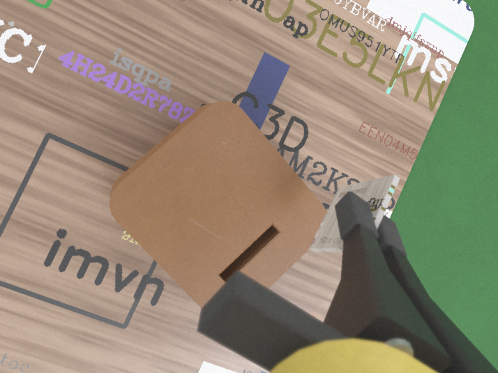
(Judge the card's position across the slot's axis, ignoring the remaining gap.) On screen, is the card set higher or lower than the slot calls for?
higher
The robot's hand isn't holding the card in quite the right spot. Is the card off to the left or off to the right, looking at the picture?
It's off to the right.
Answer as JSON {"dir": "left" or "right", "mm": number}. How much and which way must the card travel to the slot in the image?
{"dir": "left", "mm": 23}
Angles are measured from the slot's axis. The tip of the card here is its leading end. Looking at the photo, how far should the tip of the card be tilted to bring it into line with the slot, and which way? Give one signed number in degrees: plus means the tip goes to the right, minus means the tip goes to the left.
8°
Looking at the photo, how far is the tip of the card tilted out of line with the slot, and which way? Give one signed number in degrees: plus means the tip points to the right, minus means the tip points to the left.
-8°
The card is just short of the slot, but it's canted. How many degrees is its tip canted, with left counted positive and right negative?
+8°
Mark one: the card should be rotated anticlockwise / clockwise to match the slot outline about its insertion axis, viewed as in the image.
clockwise
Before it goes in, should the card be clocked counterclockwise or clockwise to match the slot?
clockwise
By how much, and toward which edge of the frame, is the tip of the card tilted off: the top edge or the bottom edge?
13° toward the bottom edge
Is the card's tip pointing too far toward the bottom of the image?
Yes
